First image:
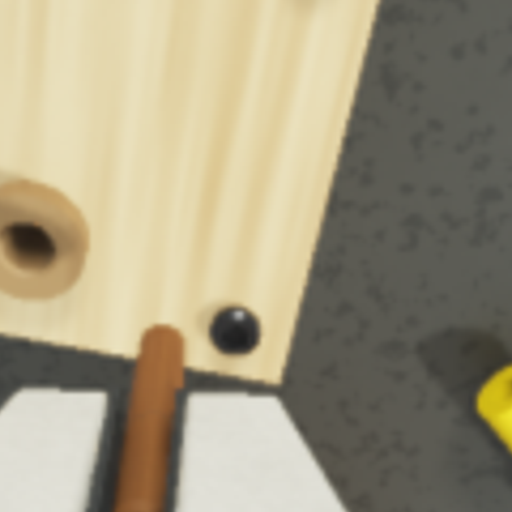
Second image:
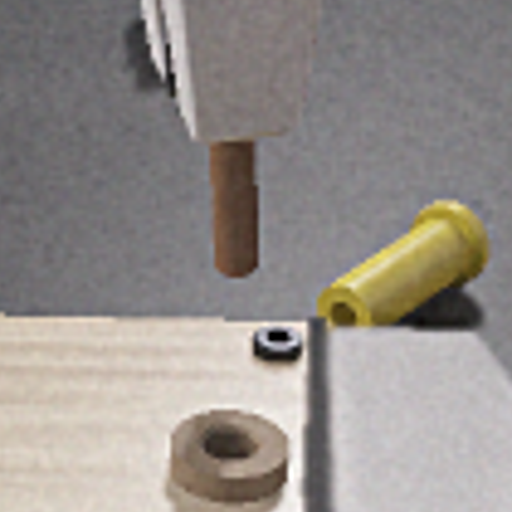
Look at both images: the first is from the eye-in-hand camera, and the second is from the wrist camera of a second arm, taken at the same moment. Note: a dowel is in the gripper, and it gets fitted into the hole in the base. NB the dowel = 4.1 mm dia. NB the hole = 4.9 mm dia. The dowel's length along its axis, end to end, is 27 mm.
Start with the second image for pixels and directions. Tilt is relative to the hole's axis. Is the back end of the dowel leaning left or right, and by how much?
Left, 5°

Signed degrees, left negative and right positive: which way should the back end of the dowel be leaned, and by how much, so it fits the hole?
+5°

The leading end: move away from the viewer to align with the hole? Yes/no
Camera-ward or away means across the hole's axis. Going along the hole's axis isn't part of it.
No

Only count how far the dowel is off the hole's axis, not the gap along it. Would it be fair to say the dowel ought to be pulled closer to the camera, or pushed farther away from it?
pulled

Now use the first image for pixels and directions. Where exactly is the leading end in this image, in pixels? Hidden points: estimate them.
(163, 341)

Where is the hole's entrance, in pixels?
(27, 249)

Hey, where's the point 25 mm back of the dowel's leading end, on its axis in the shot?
(142, 509)

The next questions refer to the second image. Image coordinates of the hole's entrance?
(230, 442)

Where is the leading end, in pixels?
(237, 271)

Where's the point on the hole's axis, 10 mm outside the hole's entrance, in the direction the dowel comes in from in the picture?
(237, 345)

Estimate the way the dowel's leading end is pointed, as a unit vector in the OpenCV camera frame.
[0.03, 0.78, 0.62]

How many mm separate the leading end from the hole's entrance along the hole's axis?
9.5 mm

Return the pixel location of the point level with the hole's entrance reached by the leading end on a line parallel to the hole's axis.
(231, 361)

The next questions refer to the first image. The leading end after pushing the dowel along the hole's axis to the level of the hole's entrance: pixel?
(172, 285)

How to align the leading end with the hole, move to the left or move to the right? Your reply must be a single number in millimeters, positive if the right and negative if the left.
-13.7
